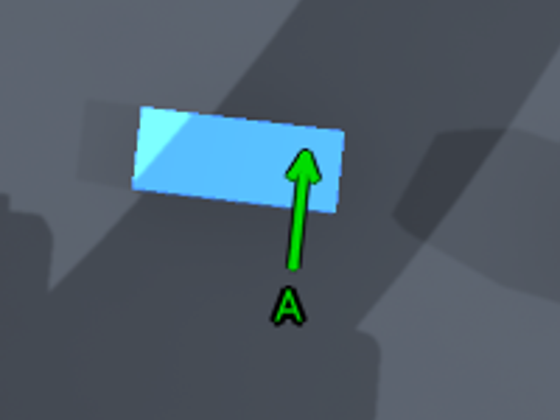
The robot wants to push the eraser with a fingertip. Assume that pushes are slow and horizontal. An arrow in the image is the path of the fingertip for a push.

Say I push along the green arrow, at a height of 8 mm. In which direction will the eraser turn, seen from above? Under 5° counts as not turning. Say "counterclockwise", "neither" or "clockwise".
counterclockwise
